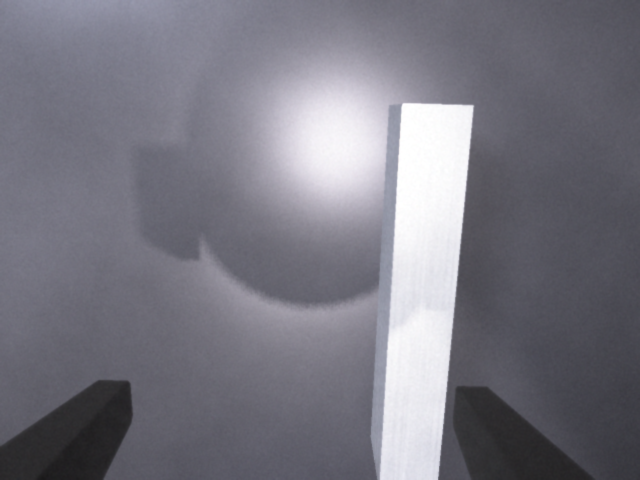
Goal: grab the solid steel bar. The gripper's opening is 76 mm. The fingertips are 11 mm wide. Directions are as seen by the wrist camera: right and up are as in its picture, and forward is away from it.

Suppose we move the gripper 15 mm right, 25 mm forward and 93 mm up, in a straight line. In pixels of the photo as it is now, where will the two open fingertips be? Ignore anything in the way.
[217, 43] and [484, 48]

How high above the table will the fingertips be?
31 mm

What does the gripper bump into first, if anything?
Nothing

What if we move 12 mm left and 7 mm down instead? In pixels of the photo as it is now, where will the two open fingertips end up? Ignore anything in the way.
[81, 427] and [403, 432]
